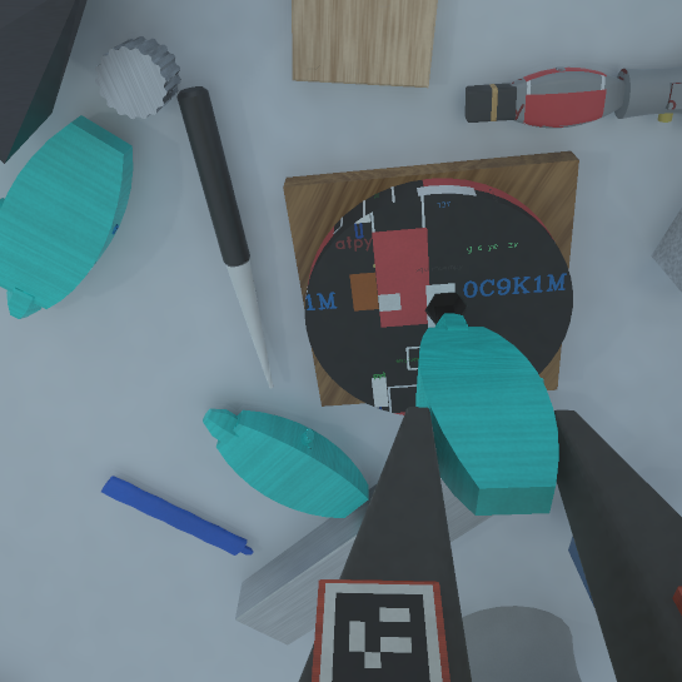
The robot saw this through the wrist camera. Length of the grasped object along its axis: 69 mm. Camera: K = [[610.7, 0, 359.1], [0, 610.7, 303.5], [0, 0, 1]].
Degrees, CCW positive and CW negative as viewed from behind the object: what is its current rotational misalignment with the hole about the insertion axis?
-7°
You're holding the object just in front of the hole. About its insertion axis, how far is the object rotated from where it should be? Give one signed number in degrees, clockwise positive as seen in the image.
+7°
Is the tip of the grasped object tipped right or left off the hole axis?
Left
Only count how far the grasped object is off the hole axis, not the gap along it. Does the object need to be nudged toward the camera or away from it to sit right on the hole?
Toward it
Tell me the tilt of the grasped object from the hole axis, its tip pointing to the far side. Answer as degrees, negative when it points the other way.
3
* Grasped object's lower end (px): [448, 320]
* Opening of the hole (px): [446, 309]
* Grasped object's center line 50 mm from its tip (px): [490, 434]
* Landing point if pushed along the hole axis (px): [447, 317]
